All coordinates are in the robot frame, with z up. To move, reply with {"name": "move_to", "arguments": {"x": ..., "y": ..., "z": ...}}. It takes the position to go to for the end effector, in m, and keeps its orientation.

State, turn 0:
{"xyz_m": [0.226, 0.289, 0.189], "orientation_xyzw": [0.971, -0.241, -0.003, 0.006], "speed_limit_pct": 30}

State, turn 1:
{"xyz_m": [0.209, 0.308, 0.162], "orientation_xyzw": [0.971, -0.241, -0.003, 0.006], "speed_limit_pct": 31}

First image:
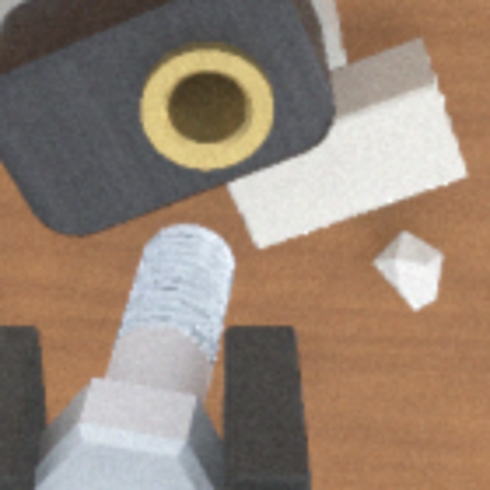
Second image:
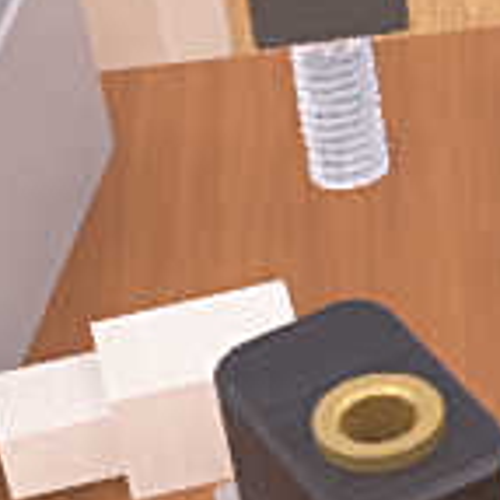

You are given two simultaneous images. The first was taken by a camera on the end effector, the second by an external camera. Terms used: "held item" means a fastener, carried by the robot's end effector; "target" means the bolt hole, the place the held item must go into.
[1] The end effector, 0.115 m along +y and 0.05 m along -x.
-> {"name": "move_to", "arguments": {"x": 0.159, "y": 0.423, "z": 0.162}}
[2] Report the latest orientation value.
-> [0.971, -0.241, -0.003, 0.006]
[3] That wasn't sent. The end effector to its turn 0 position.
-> {"name": "move_to", "arguments": {"x": 0.226, "y": 0.289, "z": 0.189}}
